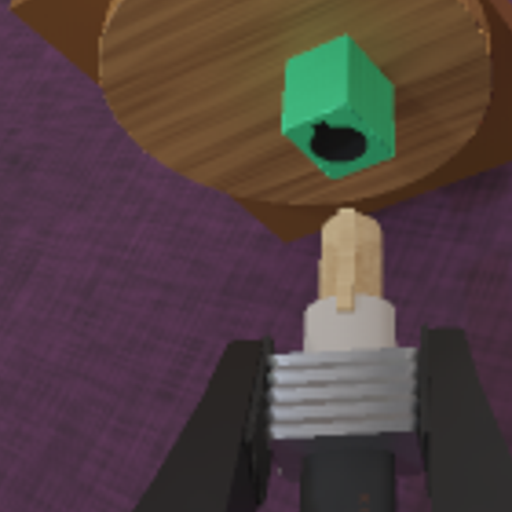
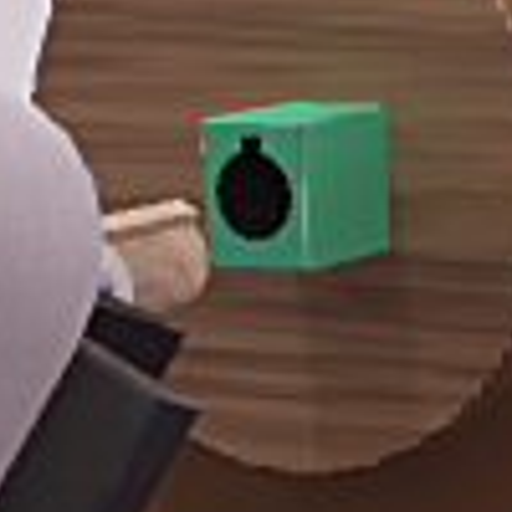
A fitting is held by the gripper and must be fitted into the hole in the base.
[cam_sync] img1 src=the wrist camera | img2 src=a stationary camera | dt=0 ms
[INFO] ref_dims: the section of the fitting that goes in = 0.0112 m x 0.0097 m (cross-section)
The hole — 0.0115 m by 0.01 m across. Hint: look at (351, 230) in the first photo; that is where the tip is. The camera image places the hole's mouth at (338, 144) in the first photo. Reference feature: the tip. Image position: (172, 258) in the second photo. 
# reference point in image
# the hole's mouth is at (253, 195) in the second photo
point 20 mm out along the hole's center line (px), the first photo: (336, 242)
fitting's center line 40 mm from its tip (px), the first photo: (348, 473)
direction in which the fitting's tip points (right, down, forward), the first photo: [-0.02, -0.72, 0.69]
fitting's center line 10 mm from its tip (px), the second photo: (113, 273)
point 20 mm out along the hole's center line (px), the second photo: (140, 221)
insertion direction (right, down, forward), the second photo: [0.51, -0.16, 0.84]
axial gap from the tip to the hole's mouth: 14.8 mm
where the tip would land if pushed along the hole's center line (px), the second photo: (255, 238)
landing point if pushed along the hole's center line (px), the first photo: (352, 159)
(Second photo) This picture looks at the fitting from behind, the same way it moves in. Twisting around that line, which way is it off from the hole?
Clockwise.
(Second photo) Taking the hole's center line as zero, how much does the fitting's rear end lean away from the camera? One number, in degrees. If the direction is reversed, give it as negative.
0.0
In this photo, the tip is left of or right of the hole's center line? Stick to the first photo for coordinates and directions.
right
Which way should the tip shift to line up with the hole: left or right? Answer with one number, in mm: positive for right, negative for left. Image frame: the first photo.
-2.5
